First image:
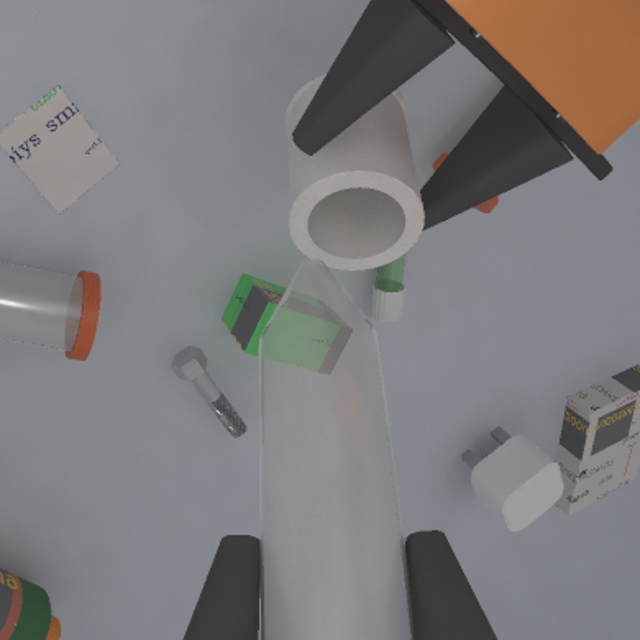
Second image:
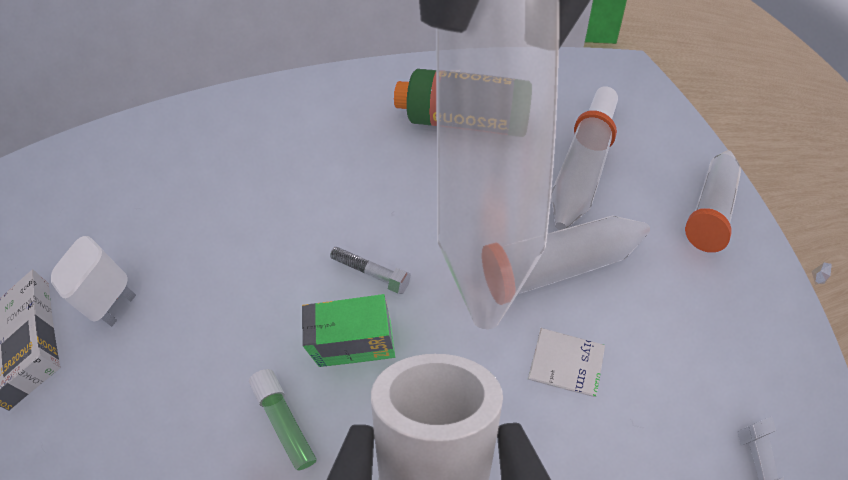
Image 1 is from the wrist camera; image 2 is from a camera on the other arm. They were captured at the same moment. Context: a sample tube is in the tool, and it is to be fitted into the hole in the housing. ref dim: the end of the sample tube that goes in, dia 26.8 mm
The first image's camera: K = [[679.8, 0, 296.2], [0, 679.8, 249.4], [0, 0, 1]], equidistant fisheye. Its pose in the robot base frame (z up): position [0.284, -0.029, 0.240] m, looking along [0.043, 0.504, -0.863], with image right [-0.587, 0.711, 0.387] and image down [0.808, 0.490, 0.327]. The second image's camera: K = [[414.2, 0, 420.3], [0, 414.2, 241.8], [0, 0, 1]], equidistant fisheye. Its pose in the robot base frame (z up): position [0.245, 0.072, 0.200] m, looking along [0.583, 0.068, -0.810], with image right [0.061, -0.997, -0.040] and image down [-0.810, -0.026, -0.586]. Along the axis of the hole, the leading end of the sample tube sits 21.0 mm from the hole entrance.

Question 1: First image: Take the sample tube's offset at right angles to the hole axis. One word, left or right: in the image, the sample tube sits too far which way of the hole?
left
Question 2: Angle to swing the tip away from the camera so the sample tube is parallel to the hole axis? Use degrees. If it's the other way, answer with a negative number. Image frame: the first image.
-1
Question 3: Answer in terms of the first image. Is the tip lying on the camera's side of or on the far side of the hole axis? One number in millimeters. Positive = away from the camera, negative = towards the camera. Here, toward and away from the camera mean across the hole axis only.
-6.3
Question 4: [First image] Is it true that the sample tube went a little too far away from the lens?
No
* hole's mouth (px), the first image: x=356, y=225
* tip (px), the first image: x=312, y=267
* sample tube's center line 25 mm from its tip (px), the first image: x=318, y=348
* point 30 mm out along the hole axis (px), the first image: x=364, y=309
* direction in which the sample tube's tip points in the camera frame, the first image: [-0.04, -0.70, 0.71]
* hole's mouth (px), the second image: x=436, y=391
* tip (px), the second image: x=486, y=322
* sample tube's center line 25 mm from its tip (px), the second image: x=491, y=236
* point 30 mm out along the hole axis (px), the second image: x=439, y=301
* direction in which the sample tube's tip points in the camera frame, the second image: [0.01, 0.92, 0.39]
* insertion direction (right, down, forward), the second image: [0.00, 0.93, 0.36]
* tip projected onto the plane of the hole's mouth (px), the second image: x=480, y=381
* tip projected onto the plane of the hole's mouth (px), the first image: x=311, y=210
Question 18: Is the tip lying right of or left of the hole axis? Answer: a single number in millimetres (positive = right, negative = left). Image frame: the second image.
12.5
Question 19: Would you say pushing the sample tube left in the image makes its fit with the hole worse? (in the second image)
No
